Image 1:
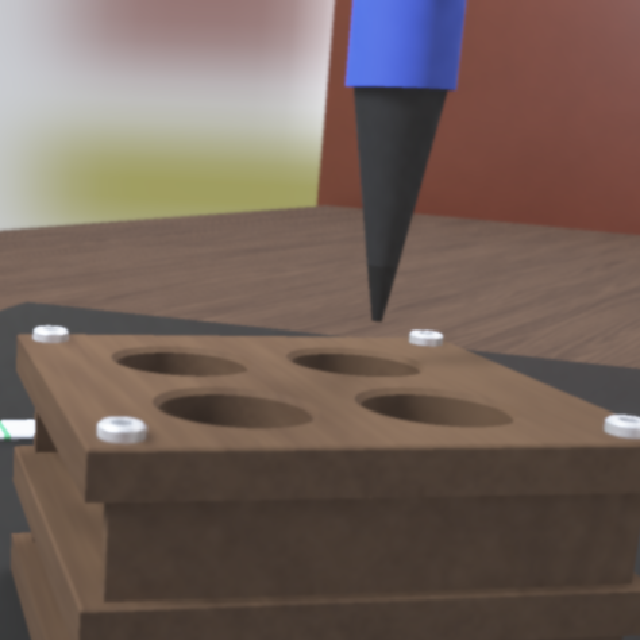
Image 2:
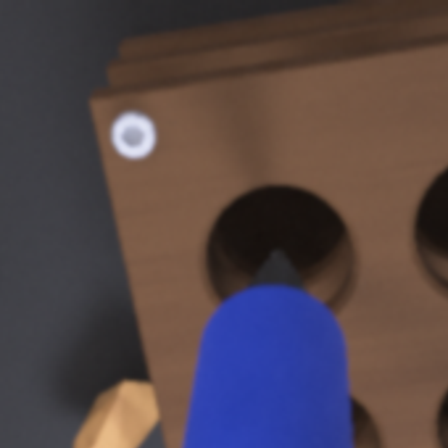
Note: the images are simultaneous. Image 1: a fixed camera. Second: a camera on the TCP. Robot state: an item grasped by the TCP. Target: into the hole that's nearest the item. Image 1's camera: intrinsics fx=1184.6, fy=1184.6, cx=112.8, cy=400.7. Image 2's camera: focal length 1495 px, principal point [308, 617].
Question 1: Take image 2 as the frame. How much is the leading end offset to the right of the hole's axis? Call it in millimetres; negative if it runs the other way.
-0.2
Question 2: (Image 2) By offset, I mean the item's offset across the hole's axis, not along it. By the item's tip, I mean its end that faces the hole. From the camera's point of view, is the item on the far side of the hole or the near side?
The near side
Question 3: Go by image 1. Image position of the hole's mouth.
[355, 361]
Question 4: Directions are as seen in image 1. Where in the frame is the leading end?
[376, 321]
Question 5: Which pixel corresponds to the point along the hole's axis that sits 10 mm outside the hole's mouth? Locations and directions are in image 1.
[361, 305]
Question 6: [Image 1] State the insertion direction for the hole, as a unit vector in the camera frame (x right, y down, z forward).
[-0.05, 0.97, 0.24]
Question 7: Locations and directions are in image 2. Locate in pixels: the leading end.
[278, 256]
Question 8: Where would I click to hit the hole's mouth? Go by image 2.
[279, 261]
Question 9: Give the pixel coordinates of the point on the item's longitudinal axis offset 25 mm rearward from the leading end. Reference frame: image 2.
[275, 315]
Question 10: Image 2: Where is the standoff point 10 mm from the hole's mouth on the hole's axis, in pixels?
[278, 282]
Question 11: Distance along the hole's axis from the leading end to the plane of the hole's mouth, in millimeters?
7.4 mm
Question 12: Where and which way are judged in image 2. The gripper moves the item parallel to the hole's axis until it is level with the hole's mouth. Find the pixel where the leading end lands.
[279, 241]
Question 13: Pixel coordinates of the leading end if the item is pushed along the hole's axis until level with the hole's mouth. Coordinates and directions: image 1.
[372, 362]
